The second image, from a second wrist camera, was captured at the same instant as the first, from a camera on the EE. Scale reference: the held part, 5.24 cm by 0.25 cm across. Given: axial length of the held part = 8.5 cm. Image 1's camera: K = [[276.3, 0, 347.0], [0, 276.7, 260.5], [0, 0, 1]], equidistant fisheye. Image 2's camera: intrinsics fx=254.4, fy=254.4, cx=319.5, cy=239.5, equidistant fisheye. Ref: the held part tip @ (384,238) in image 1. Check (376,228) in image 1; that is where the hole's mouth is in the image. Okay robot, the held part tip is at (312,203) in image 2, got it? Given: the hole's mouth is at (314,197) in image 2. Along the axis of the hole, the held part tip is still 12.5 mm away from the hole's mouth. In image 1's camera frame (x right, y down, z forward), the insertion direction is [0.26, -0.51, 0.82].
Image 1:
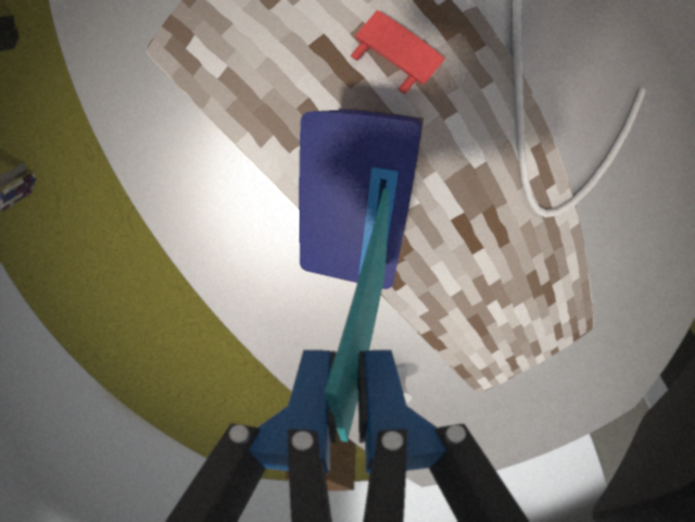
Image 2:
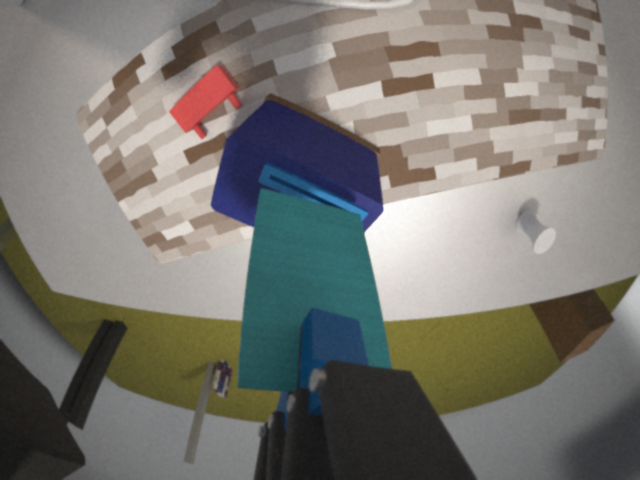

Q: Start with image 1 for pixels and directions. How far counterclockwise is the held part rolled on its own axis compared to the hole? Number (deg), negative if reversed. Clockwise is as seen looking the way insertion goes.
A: 5

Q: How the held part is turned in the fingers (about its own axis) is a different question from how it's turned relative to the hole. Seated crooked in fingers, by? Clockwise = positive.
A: -2°

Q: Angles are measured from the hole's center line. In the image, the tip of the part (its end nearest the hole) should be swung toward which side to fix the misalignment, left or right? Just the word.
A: right

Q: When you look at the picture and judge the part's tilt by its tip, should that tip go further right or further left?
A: The tip should go further right.

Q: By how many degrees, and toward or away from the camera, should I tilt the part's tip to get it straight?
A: 10 degrees, away from the camera.

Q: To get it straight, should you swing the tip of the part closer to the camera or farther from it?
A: farther

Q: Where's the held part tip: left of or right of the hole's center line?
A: Right

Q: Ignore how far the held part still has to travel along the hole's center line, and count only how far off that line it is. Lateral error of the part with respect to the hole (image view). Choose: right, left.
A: Right

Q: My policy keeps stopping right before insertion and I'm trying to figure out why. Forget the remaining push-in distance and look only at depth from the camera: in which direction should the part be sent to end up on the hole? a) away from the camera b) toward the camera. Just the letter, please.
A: a

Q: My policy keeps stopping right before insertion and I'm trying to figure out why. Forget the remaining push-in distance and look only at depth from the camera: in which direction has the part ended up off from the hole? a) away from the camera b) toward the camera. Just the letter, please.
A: b
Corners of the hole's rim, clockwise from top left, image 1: (380,178), (386,179), (373,271), (367,270)
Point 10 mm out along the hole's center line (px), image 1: (373,237)
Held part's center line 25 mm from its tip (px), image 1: (376,275)
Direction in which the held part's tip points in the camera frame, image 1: [0.23, -0.66, 0.72]
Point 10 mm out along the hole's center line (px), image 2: (311,208)
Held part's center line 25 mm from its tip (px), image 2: (314,241)
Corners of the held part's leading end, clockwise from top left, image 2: (261,187), (360,214), (357,217), (259,191)
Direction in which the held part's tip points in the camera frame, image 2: [-0.06, -0.75, 0.65]
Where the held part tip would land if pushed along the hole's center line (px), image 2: (315,188)
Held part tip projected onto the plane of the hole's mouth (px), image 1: (387,227)
